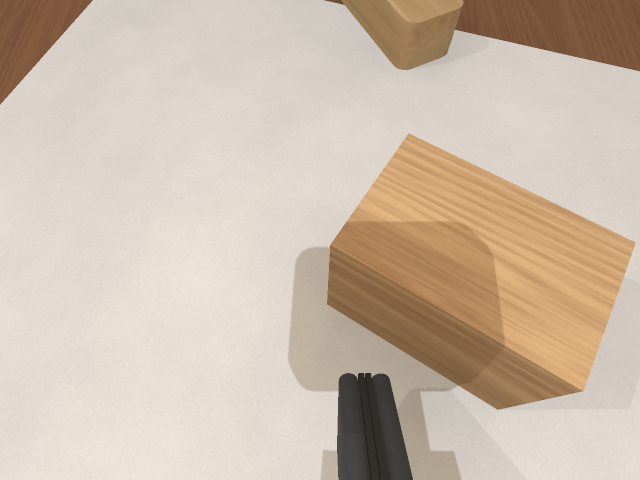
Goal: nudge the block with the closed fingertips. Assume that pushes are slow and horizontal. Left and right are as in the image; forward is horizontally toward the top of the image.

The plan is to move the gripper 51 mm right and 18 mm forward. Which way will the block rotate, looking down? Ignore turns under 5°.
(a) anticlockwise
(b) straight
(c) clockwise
a
